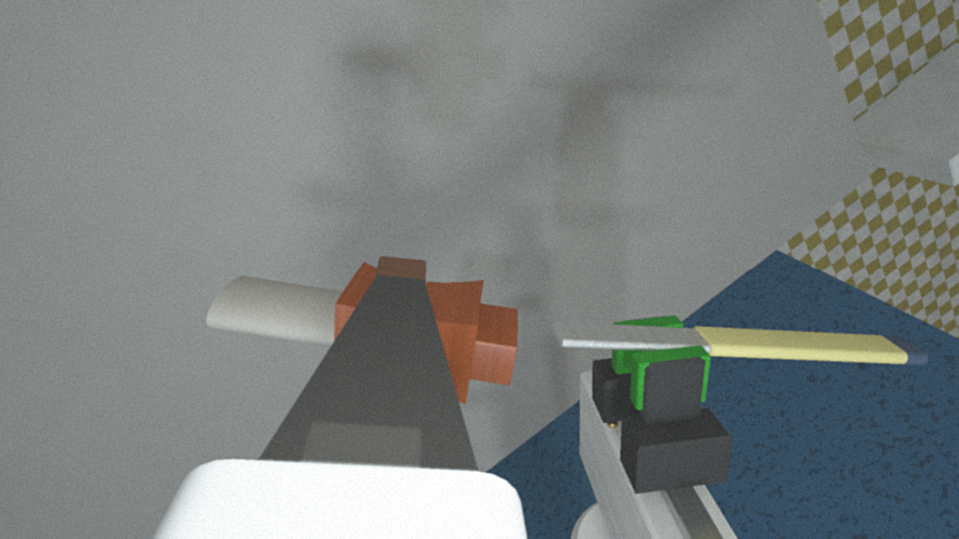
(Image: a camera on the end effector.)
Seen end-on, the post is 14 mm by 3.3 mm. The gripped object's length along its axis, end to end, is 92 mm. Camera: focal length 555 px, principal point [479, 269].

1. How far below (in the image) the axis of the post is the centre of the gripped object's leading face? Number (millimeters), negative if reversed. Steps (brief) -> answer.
Leading end at [514, 345], post at [558, 334]
Gap along the axis ≈ 19.2 mm
Pushed straight on, it lands at [573, 348]
Its miss has a component of 13.2 px toward the bottom of the picture
Scale that way ≈ 2.98 px/mm
Offset = 13.2 / 2.98 = 4.4 mm
Answer: 4.4
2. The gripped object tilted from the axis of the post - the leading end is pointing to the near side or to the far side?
near side
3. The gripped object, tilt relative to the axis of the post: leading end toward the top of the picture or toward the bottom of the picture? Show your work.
Leading end at [514, 345]
50 mm back along its center line: [359, 321]
If it were straight, that would be at [353, 339]
The difference has a component of 17.9 px toward the top of the picture
At about 3.23 px/mm, that's 17.9 / 3.23 = 5.5 mm
Its tail end leans asin(5.5 / 50) = 6° that way, so its leading end points toward the bottom of the picture
Answer: down
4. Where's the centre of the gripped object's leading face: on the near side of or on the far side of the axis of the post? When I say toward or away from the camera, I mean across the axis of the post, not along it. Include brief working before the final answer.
Leading end at [514, 345], post at [558, 334]
Gap along the axis ≈ 19.2 mm
Pushed straight on, it lands at [573, 348]
Its miss has a component of 15.2 px to the near side
Scale that way ≈ 0.87 px/mm
Offset = 15.2 / 0.87 = 17.5 mm
Answer: near side
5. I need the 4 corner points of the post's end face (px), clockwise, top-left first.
[554, 320], [563, 340], [562, 349], [553, 328]
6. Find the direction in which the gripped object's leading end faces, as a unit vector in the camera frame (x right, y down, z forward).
[0.99, 0.15, -0.01]
